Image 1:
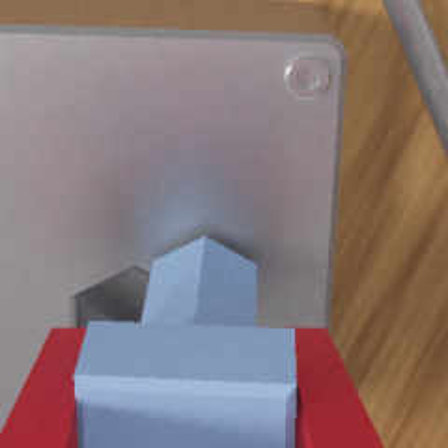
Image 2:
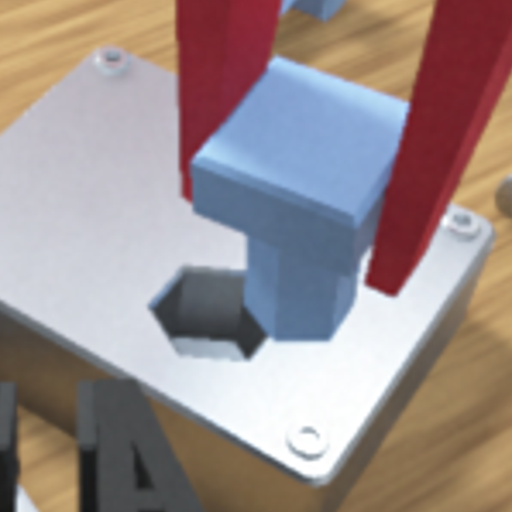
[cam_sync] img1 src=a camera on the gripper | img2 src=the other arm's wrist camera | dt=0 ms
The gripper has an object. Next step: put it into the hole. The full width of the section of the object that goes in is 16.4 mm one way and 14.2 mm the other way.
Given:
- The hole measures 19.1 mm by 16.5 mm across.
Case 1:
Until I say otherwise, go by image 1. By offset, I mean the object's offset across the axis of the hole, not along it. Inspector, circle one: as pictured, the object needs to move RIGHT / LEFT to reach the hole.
Left

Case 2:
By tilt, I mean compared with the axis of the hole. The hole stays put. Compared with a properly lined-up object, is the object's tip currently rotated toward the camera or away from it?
The tip is rotated 6° toward the camera.

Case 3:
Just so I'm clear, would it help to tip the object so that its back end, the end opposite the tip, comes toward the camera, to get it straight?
Yes

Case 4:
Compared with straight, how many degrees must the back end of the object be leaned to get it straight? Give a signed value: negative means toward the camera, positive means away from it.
-6°

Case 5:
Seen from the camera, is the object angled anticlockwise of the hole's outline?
Yes

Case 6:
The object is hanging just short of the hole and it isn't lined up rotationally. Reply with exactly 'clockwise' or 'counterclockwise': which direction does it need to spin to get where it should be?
clockwise

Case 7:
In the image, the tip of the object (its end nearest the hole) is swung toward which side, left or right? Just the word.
right

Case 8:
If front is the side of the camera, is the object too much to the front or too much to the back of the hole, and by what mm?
Too much to the front, 8 mm.

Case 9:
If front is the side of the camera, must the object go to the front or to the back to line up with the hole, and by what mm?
To the back, 8 mm.
